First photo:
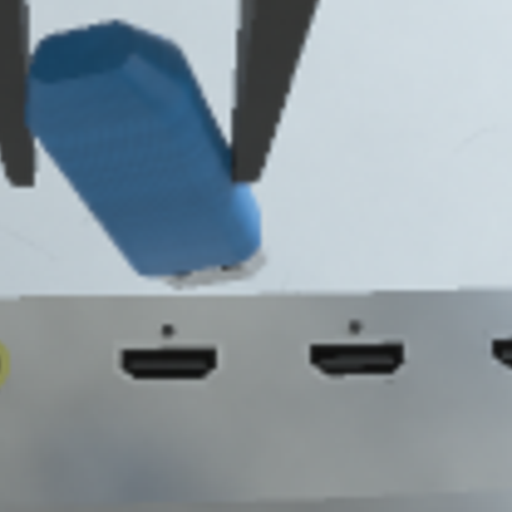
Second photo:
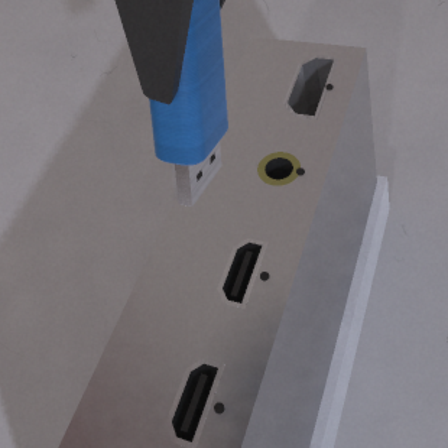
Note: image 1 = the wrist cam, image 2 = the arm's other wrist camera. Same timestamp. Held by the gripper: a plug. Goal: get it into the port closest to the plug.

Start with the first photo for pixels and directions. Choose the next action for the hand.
Tilt the plug's rear end 19° right and 3° away from the camera, pivoting on its tip. Move the plug 4.5 mm left and 0.8 mm away from the camera. Then slide it straight in.

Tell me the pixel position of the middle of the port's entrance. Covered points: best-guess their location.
(168, 363)

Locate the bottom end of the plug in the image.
(214, 268)

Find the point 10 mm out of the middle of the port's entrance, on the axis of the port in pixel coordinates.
(171, 337)

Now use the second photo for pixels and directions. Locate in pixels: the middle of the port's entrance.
(241, 271)

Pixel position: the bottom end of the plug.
(196, 184)

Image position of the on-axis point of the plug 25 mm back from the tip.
(185, 62)

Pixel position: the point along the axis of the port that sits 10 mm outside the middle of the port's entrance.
(233, 243)

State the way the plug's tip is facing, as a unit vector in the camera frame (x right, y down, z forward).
[0.09, 0.93, 0.37]

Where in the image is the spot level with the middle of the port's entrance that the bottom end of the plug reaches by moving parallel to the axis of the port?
(228, 286)

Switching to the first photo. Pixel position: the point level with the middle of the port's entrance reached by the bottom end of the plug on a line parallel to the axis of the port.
(197, 372)
